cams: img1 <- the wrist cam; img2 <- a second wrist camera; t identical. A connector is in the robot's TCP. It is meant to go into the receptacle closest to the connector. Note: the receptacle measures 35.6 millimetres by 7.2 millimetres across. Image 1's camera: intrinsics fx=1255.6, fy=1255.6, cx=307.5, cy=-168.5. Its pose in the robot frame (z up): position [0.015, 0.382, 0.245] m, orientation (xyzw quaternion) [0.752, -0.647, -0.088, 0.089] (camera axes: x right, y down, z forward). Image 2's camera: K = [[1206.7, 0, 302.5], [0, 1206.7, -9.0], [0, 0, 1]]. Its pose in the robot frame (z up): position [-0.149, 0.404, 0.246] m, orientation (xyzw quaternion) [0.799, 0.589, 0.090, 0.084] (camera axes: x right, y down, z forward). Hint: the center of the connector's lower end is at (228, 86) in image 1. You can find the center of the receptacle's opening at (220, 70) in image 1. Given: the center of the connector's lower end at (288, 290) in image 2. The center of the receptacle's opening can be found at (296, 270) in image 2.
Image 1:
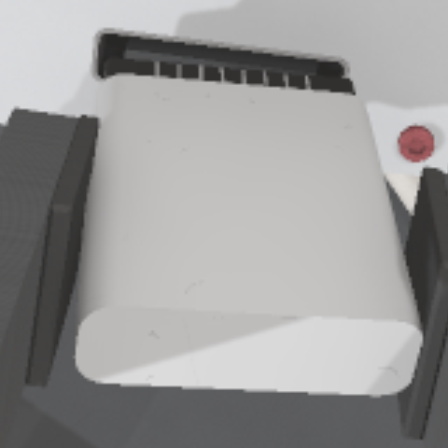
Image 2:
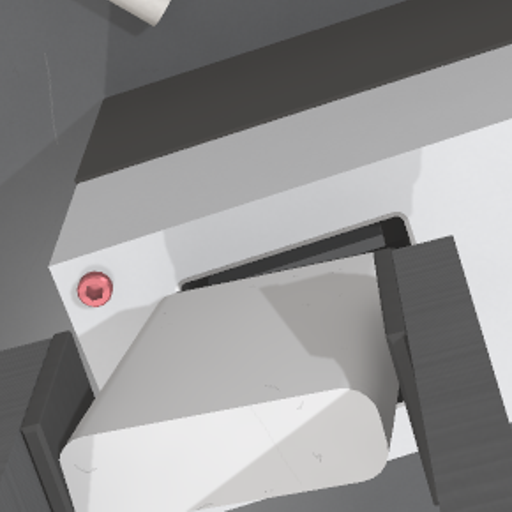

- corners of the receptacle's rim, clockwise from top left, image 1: (99, 31), (345, 62), (338, 108), (95, 77)
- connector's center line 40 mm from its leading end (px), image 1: (247, 297)
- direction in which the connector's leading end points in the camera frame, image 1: [-0.11, -0.40, 0.91]
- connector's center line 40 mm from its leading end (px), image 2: (234, 423)
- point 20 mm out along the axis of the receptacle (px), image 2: (302, 338)
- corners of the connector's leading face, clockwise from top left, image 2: (171, 292), (396, 245), (407, 287), (183, 332)
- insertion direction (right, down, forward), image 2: [-0.04, -0.24, 0.97]
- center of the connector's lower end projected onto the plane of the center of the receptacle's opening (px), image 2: (286, 274)
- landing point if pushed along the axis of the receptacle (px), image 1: (231, 70)
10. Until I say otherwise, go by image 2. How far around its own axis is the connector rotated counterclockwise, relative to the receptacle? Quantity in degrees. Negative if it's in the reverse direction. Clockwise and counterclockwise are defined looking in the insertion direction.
-3
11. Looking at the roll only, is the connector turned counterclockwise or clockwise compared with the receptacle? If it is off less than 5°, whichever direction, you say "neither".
neither
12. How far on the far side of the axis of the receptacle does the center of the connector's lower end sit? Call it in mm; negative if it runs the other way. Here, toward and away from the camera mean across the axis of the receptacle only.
1
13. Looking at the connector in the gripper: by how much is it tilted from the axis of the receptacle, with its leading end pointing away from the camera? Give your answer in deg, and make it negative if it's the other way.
6
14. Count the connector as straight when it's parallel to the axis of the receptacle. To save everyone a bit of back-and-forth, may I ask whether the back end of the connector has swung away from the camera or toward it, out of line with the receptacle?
Toward
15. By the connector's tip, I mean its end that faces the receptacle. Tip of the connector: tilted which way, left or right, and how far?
10° to the right
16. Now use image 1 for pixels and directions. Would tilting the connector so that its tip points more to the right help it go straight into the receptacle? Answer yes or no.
yes
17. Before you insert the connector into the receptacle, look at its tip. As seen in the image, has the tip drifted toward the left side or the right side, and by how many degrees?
The left side, 9 degrees
